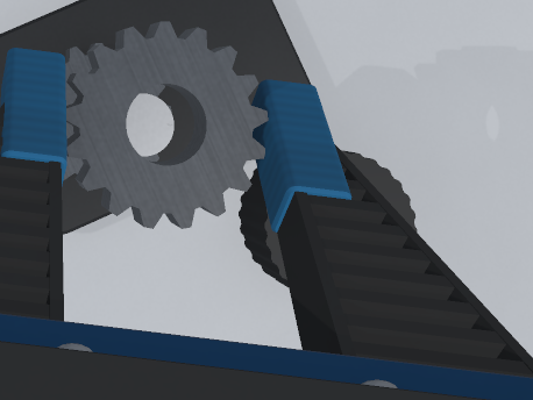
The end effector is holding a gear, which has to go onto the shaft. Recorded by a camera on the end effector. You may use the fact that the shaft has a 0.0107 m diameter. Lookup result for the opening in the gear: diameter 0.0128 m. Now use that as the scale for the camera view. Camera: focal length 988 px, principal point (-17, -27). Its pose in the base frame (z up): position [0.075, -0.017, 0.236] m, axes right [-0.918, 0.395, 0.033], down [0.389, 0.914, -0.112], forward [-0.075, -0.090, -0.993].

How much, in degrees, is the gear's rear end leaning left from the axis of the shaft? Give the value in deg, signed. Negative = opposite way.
0

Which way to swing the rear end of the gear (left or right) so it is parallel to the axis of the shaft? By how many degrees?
0 deg

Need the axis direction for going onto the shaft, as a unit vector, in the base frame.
[0.00, 0.00, -1.00]

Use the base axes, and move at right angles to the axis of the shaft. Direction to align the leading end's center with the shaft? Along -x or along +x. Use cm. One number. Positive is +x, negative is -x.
+0.10

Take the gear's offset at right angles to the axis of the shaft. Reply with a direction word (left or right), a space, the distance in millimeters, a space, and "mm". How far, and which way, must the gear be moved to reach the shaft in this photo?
left 0.8 mm

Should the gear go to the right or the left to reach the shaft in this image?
The left

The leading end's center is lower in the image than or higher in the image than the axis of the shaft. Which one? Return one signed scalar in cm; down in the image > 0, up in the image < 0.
-0.06

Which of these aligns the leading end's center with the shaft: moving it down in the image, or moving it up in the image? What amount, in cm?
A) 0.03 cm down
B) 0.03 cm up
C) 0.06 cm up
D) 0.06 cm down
D

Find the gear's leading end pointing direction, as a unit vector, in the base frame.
[0.01, 0.00, -1.00]
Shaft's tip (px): (143, 124)
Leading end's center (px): (155, 122)
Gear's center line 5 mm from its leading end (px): (162, 123)
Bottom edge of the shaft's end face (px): (143, 156)
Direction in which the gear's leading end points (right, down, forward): [-0.04, 0.11, 0.99]

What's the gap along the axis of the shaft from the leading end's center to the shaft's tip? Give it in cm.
Hard to tell when looking along the axis: about 0.00 to 1.80 cm. A look from the side would settle it.
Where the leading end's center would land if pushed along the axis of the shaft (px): (147, 121)
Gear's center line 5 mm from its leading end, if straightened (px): (162, 123)
